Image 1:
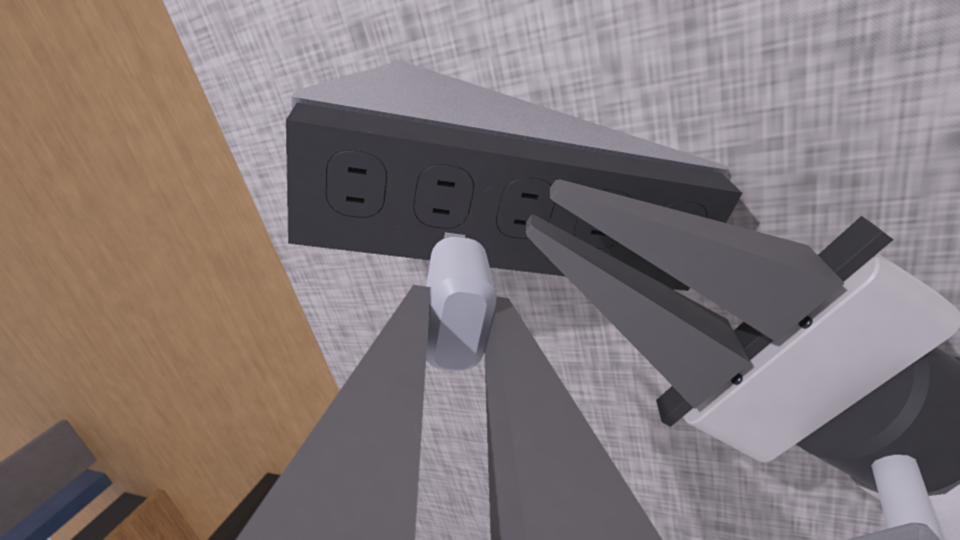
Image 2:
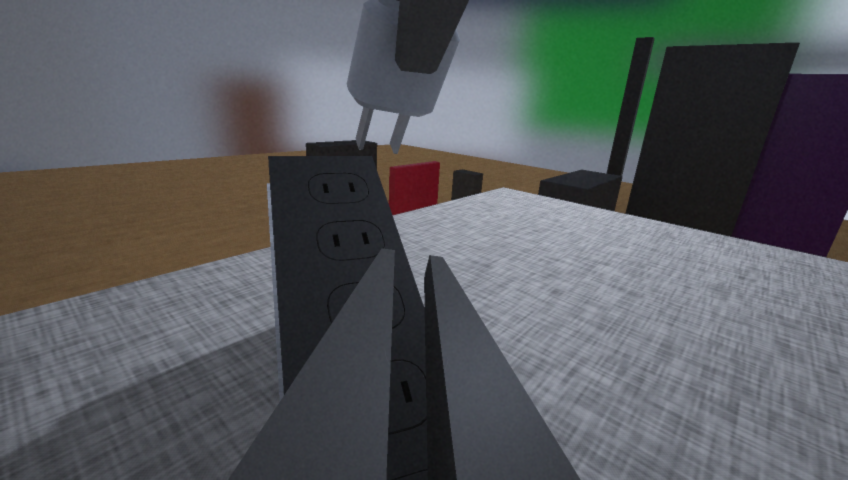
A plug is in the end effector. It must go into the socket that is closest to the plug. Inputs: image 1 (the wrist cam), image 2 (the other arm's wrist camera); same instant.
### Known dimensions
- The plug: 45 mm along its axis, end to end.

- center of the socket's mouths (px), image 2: [351, 239]
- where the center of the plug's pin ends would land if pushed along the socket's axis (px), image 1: [446, 186]
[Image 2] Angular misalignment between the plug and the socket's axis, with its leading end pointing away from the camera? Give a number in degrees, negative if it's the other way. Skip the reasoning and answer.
-3
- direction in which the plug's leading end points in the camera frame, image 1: [-0.09, -0.47, 0.88]
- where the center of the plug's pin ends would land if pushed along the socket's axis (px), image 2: [363, 239]
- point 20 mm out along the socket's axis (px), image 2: [354, 205]
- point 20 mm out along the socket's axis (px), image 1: [444, 223]
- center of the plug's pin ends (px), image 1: [451, 253]
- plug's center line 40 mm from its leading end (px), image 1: [458, 322]
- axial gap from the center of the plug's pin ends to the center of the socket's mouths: 48.0 mm
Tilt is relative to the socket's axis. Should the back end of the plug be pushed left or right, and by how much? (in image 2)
Left, 7°
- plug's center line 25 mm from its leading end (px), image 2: [396, 79]
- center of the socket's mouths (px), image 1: [443, 197]
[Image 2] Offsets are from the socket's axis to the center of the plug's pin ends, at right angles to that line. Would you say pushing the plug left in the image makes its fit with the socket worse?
No
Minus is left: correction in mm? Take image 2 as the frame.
-5.3 mm
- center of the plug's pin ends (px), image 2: [376, 147]
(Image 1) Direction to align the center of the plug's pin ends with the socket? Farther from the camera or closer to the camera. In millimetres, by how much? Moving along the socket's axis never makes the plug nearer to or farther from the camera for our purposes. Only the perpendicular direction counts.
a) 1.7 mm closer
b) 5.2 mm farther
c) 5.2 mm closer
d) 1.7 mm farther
b
